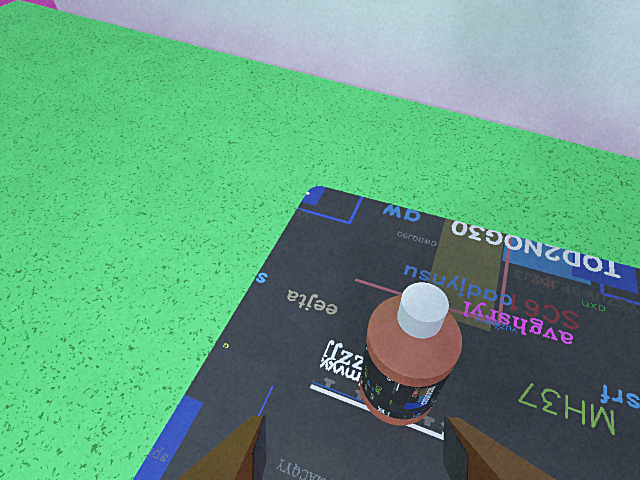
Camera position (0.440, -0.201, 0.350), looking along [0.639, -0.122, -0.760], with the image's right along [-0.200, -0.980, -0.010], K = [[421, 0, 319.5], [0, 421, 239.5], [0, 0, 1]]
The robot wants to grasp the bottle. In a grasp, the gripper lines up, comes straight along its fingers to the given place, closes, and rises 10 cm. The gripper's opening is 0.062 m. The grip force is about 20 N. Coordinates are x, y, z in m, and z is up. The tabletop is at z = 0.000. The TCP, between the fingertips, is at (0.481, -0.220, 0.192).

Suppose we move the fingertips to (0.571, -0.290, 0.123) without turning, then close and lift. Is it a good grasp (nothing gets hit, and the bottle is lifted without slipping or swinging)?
Yes.
